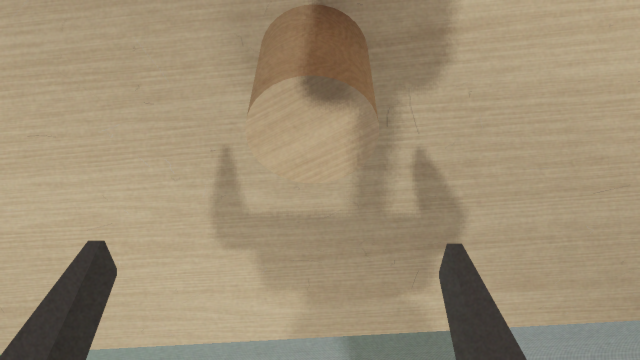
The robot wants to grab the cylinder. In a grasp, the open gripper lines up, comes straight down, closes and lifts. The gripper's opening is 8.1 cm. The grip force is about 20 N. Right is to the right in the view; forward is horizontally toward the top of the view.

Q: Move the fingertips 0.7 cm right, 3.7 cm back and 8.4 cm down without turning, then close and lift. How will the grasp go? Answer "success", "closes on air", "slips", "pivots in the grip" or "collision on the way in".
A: slips

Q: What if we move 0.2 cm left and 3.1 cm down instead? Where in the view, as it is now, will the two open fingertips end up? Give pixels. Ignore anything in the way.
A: [139, 171] and [417, 173]

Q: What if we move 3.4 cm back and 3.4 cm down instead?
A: [172, 239] and [408, 241]

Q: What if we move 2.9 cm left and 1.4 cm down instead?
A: [17, 213] and [323, 215]

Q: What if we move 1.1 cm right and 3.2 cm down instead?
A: [182, 168] and [459, 171]

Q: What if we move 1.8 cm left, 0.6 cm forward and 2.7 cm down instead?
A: [71, 164] and [364, 166]
